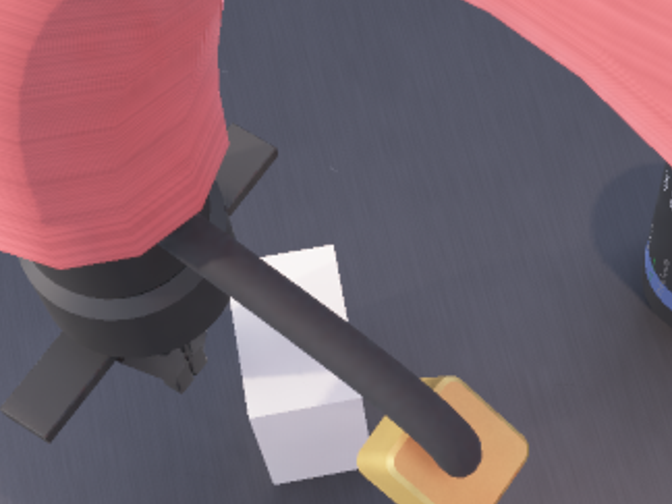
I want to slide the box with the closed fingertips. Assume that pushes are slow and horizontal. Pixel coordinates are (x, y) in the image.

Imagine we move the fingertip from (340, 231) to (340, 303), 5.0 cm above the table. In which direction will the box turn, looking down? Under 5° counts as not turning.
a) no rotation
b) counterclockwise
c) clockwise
c
